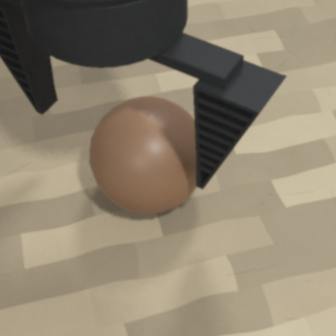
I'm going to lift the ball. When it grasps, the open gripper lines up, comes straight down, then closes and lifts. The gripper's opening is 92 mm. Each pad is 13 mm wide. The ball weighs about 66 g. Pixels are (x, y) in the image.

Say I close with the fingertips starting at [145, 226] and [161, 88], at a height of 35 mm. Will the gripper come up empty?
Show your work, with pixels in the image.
Way in: clear.
The fingers overlap it by 25 mm from their tips.
Width at the pads: 58 mm
Once gripped, the pads press on it about 10° from head-on.
Weight: about 66 g
Center of mass: [148, 155], 3 mm horizontally from the middle of where it's gripped
The pads can hold that.
Answer: No.
